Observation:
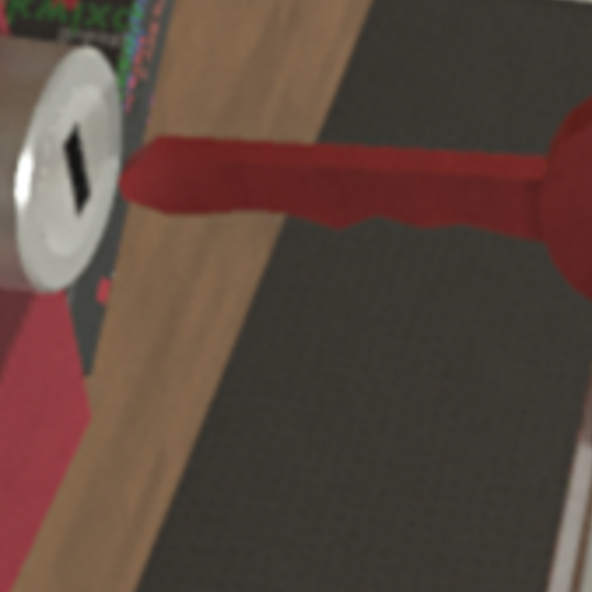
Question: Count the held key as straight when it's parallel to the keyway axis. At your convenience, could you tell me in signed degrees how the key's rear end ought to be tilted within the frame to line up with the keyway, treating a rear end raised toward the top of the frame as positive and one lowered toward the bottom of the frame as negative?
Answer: -4°
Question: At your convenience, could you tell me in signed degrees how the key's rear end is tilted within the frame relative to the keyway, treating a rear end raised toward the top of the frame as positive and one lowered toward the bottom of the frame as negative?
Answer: +4°
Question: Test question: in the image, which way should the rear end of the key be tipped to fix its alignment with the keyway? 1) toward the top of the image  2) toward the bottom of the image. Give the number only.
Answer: 2
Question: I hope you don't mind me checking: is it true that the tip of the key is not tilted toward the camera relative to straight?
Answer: Yes
